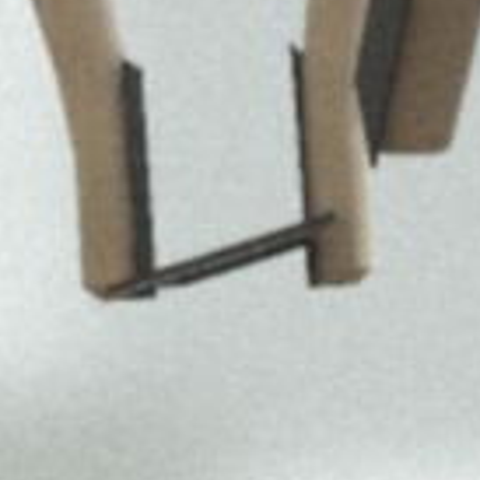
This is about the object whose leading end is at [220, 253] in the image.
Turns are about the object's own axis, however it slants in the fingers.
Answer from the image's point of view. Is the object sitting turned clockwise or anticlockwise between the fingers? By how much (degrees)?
Anticlockwise, 14°
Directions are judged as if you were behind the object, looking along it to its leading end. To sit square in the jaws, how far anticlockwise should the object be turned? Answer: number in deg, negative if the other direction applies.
14
